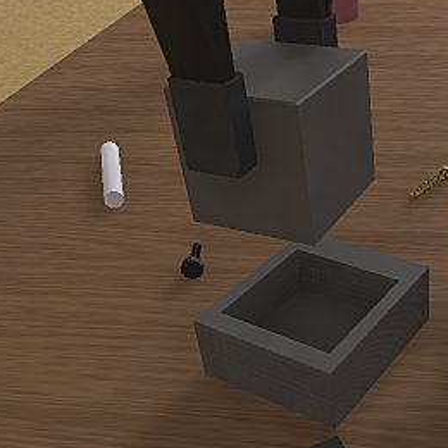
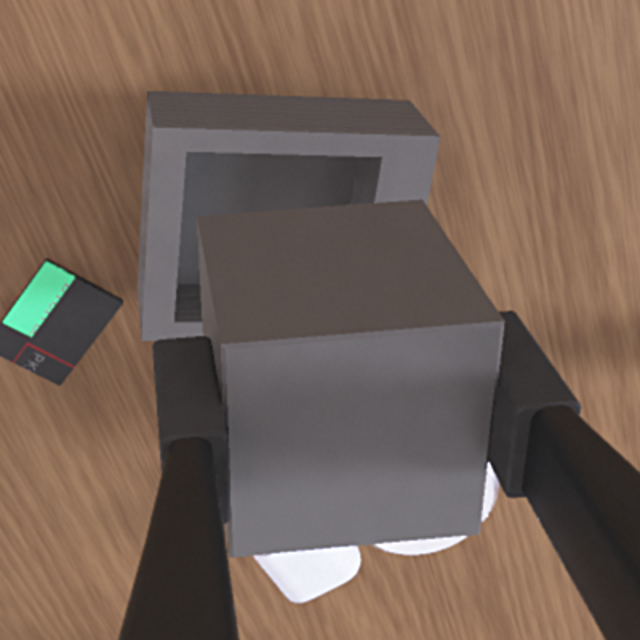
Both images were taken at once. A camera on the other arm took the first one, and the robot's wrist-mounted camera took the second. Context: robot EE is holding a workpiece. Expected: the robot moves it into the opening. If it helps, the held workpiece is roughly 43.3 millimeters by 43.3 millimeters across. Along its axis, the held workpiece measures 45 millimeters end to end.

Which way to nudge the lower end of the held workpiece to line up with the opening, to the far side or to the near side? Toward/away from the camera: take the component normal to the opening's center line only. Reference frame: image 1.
near side
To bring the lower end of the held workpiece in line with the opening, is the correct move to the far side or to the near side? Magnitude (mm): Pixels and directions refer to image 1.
3.7 mm to the near side
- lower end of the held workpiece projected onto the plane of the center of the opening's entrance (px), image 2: (277, 220)
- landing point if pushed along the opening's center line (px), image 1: (298, 291)
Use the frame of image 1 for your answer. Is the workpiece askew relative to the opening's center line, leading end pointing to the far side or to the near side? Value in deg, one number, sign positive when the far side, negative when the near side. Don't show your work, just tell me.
0
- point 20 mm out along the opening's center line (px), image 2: (290, 285)
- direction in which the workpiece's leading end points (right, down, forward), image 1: [0.05, 0.81, 0.58]
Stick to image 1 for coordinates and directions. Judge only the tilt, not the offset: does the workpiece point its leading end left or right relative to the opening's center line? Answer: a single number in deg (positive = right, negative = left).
1
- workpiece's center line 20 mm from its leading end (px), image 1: (279, 144)
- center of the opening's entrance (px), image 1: (311, 296)
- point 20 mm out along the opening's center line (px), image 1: (306, 248)
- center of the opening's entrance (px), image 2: (274, 242)
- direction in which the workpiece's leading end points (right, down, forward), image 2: [-0.08, -0.45, 0.89]
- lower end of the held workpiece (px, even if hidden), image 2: (308, 303)
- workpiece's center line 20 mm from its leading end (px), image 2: (328, 360)
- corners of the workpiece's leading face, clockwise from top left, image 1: (197, 221), (265, 163), (372, 181), (314, 246)
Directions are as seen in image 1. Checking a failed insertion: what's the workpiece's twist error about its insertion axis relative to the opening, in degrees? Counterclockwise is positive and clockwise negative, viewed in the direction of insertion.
7°
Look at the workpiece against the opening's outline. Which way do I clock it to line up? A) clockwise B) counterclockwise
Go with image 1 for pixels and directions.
A
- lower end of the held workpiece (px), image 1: (287, 201)
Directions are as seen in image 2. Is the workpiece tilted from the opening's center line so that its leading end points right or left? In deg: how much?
1° right
